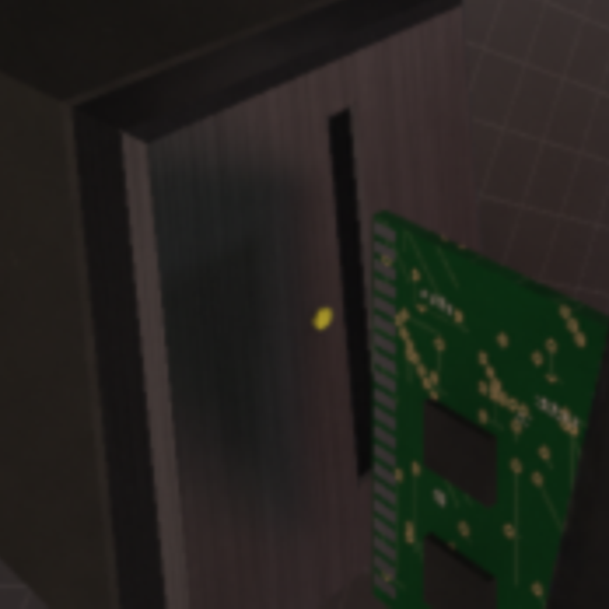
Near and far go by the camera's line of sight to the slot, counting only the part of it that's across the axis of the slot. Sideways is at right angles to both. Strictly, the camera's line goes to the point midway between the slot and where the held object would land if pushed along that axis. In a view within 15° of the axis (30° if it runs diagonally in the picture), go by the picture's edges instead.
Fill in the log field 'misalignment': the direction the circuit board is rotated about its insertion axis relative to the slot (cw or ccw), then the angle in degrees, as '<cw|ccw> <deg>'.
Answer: cw 5

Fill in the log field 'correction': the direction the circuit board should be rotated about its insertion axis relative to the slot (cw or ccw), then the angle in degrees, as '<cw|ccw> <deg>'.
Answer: ccw 5

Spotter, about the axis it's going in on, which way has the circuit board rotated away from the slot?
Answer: Clockwise

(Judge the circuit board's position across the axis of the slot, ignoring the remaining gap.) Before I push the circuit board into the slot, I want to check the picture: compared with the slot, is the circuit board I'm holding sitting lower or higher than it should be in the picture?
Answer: lower
